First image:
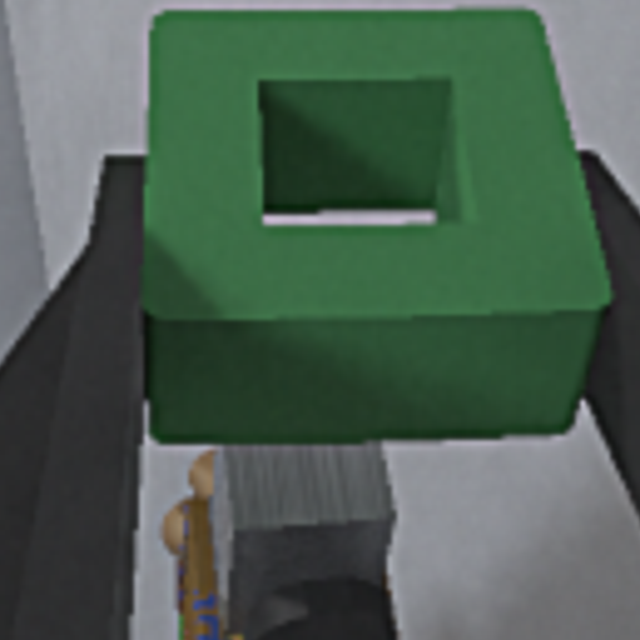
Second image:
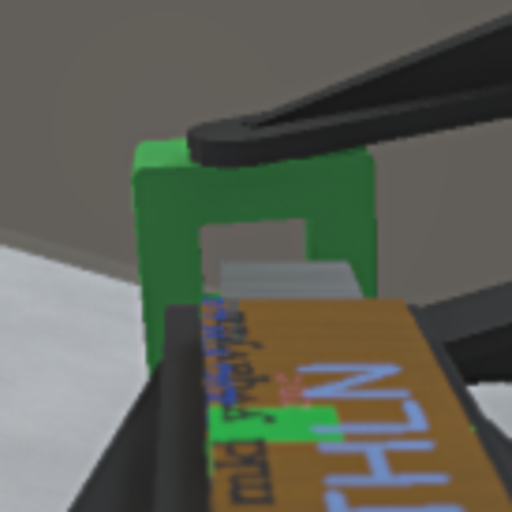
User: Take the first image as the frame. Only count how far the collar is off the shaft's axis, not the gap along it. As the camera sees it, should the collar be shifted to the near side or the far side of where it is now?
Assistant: the near side
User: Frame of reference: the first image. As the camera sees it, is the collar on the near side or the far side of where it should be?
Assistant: the far side
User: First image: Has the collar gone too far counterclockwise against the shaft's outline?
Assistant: No
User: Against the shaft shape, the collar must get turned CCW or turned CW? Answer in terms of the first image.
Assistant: CCW
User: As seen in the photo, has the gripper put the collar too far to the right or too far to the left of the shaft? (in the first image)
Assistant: It has put it too far to the right.
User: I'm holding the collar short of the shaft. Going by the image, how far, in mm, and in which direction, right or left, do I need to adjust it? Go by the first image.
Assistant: 1.8 mm, left
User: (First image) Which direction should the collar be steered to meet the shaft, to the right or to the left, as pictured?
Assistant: It should be steered to the left.
